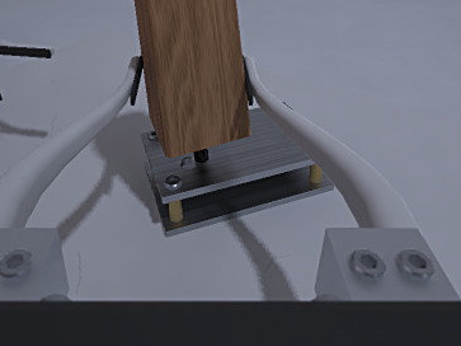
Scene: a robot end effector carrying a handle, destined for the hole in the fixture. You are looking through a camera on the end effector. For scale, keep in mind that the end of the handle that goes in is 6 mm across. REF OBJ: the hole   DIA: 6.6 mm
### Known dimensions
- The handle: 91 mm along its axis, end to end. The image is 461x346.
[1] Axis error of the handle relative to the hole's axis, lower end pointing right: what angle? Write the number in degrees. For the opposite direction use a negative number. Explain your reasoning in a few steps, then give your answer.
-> Lower end at (201, 158)
50 mm back along its center line: (187, 42)
If it were straight, that would be at (194, 42)
The difference has a component of 7.3 px left
At about 2.82 px/mm, that's 7.3 / 2.82 = 2.6 mm
Its top leans asin(2.6 / 50) = 3° that way, so its lower end points right
Final answer: +3
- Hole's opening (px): (188, 162)
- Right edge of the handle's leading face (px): (208, 158)
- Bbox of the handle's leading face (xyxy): [194, 154, 208, 163]
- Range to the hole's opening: 17.3 cm
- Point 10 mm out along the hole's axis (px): (187, 142)
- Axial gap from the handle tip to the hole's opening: 2.1 mm
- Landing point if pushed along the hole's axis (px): (201, 163)
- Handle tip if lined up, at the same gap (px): (188, 158)
